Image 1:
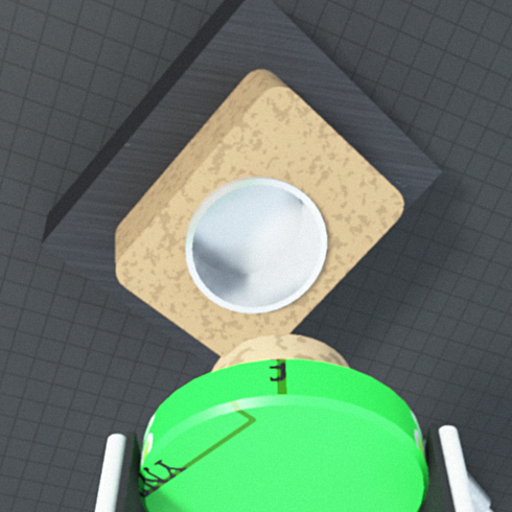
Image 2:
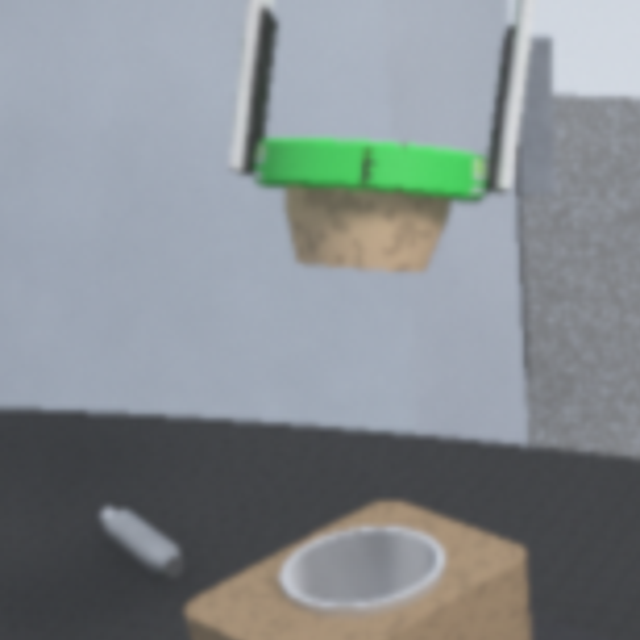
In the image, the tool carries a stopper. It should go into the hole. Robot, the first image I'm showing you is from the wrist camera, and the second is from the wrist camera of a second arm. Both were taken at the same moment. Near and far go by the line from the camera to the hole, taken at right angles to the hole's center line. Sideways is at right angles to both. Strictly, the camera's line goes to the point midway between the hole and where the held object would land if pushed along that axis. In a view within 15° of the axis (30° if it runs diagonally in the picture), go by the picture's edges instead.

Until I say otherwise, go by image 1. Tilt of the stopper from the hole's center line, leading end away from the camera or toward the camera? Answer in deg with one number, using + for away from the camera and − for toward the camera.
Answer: -13
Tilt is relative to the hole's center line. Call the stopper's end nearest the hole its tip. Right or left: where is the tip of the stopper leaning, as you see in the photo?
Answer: right
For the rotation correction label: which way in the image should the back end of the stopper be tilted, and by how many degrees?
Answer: Right, 14°
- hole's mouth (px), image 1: (257, 248)
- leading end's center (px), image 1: (281, 385)
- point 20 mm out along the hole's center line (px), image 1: (270, 278)
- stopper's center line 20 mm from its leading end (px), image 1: (283, 475)
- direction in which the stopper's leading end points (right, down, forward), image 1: [-0.01, -0.68, 0.73]
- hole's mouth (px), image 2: (362, 565)
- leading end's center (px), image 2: (360, 267)
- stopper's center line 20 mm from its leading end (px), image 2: (371, 169)
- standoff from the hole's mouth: 67.6 mm
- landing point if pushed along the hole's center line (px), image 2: (392, 561)
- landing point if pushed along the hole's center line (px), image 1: (231, 252)
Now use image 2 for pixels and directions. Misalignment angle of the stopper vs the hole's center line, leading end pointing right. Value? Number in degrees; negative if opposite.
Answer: -11
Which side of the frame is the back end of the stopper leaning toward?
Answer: Right
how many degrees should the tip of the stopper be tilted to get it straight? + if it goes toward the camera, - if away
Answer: -15°
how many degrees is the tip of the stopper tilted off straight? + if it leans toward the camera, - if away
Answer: +15°
